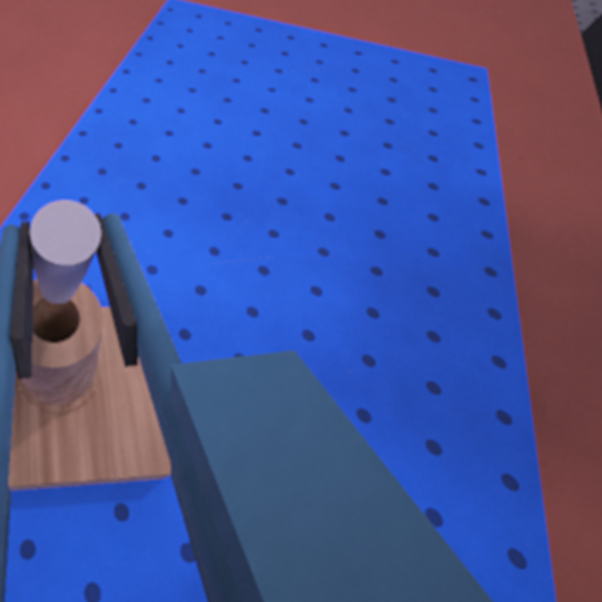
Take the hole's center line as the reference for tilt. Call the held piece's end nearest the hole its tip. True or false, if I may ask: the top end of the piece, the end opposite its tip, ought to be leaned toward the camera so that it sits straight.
False

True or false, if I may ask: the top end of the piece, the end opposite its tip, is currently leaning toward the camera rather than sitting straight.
True

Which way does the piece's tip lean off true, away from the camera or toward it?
Away

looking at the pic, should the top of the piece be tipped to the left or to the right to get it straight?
left

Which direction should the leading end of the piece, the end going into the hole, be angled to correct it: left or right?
right

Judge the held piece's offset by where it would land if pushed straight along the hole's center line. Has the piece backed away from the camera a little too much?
Yes

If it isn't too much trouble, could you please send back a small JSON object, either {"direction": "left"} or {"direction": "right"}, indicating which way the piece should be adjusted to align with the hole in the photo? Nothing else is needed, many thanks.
{"direction": "left"}
